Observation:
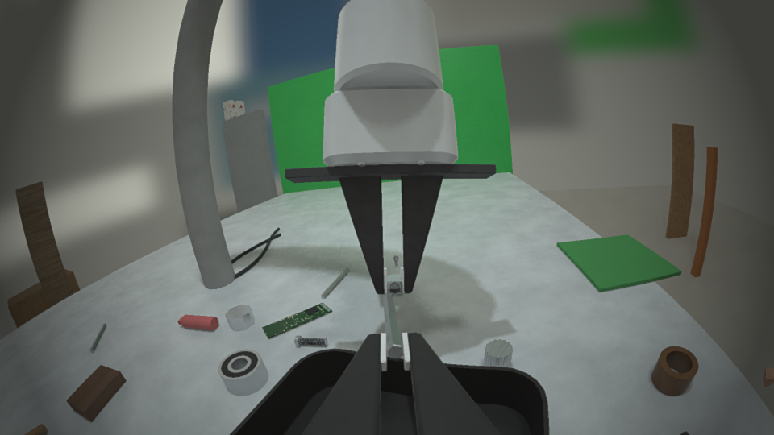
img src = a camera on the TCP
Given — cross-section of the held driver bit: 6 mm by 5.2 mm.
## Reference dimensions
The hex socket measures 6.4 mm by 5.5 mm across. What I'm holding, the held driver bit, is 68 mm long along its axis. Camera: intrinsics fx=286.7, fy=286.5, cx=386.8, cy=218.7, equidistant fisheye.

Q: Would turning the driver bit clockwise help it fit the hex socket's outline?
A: Yes.
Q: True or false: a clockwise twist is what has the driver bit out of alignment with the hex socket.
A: False
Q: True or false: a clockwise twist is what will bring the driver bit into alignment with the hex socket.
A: True
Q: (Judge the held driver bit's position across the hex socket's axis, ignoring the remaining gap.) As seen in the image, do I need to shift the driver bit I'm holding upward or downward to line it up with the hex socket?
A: upward
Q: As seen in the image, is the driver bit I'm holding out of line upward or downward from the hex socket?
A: downward
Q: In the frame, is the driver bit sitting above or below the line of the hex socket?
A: Below
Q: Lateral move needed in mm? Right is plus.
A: 4 mm
